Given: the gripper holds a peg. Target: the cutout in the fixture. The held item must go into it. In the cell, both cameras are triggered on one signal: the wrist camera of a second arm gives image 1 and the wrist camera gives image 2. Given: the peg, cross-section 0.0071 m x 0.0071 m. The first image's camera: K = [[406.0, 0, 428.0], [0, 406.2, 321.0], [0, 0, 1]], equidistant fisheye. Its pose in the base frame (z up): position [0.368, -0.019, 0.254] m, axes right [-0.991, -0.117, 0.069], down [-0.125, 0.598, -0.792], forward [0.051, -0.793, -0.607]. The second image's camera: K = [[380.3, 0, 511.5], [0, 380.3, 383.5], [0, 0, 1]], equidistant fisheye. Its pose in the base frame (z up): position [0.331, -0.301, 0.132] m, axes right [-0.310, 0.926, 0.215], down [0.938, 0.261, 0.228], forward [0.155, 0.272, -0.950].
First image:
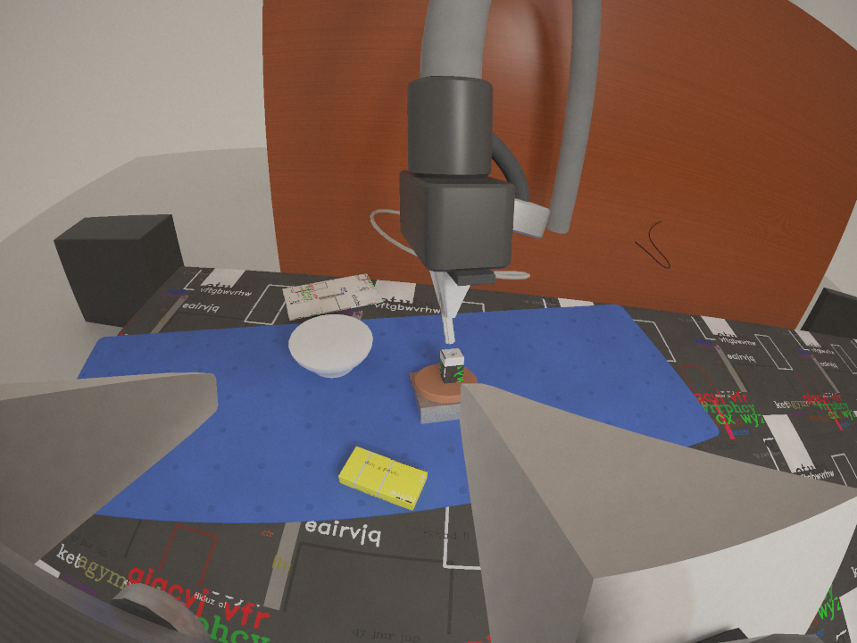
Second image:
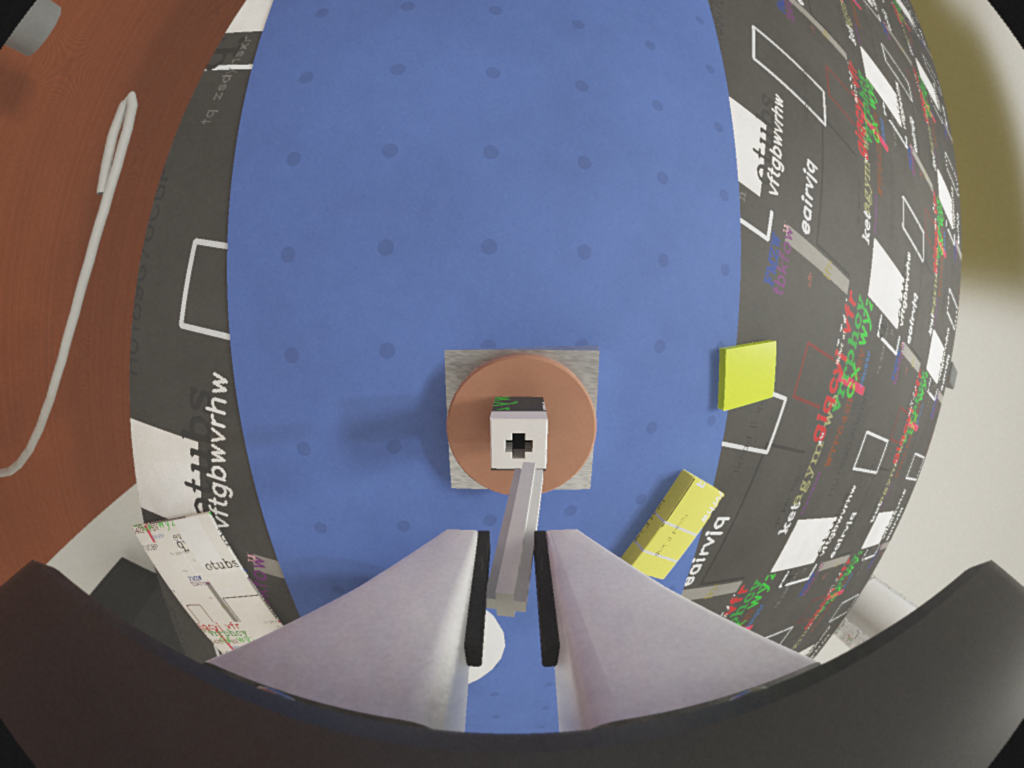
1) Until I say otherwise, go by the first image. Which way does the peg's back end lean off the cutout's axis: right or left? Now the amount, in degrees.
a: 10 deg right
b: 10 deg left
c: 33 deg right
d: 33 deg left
b

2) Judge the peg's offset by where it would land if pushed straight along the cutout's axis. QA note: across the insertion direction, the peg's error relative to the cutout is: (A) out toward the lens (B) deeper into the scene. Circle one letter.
A

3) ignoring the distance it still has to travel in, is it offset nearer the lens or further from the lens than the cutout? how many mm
nearer the lens, 3.4 mm

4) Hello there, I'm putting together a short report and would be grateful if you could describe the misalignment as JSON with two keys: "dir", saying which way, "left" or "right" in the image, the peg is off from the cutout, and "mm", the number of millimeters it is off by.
{"dir": "left", "mm": 1.9}

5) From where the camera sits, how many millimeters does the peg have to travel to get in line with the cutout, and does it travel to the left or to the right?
1.9 mm, to the right

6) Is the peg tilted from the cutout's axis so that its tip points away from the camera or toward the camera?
toward

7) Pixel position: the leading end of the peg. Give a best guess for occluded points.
x=450, y=342

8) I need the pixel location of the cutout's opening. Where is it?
x=452, y=353

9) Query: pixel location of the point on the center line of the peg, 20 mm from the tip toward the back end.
x=447, y=318

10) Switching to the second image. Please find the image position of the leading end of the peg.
x=529, y=473

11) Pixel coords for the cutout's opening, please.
x=518, y=446

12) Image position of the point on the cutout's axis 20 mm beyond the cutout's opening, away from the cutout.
x=518, y=479

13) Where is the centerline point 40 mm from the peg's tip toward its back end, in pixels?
x=505, y=602

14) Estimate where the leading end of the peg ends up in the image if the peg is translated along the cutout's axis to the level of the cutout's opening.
x=528, y=455

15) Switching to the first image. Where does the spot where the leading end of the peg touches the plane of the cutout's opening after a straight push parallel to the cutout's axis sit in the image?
x=449, y=355

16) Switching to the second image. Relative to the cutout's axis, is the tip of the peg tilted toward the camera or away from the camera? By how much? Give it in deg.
toward, 8 deg
